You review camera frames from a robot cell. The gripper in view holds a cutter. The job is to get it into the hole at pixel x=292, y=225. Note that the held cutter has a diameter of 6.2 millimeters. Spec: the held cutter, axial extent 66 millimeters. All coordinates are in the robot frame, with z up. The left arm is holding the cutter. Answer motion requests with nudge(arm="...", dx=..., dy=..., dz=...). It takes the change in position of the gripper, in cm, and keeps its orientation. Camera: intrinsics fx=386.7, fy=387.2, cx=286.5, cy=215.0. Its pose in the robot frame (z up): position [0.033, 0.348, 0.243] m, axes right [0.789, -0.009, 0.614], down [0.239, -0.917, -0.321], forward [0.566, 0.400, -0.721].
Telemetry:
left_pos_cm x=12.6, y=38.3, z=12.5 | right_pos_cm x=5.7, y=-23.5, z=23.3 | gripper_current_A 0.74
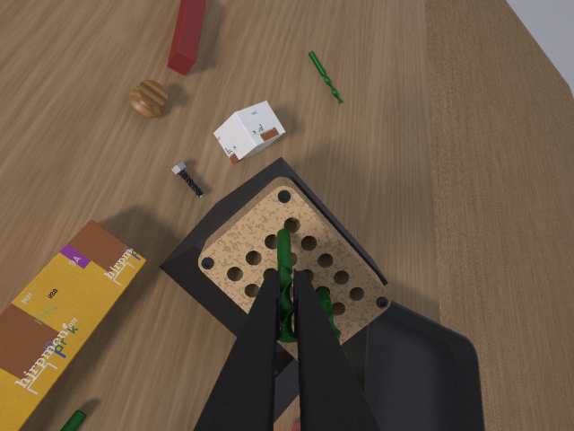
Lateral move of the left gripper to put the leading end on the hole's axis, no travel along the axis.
nudge(arm="left", dx=0.2, dy=0.2, dz=0.4)

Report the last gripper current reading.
0.74 A
